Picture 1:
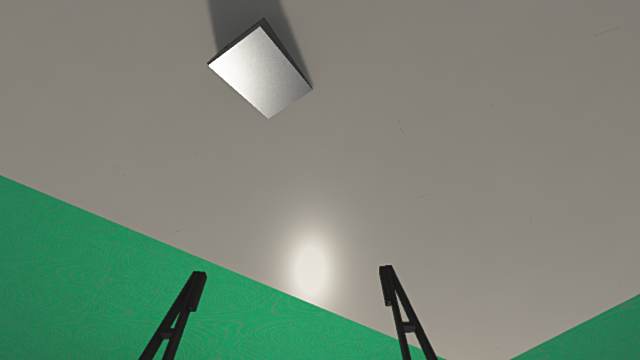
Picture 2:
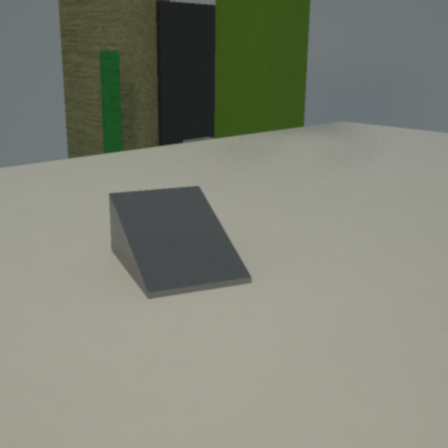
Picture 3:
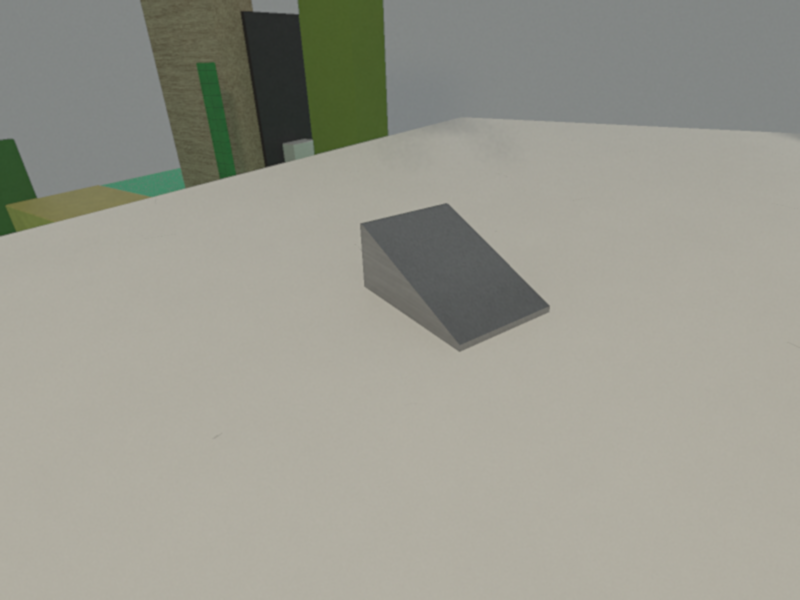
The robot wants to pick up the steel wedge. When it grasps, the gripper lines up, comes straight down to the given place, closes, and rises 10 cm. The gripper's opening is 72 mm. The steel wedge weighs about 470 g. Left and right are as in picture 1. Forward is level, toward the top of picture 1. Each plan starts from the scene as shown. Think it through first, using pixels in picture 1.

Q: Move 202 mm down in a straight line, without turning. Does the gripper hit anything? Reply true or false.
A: Path of the gripper's tip: (292, 271) to (305, 97)
Height above the table: 194 mm to -7 mm
After 184 mm, a finger hits the steel wedge at (258, 104).
Answer: true

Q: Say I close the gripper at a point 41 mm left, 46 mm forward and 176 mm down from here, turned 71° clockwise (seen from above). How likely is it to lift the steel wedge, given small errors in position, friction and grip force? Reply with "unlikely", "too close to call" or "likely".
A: Open fingertips: (226, 4) and (271, 94)
Their height above the table: 18 mm
Way in: clear.
The fingers overlap it by 13 mm from their tips.
They meet a corner or a slope.
That's too steep for friction to hold.
Answer: unlikely
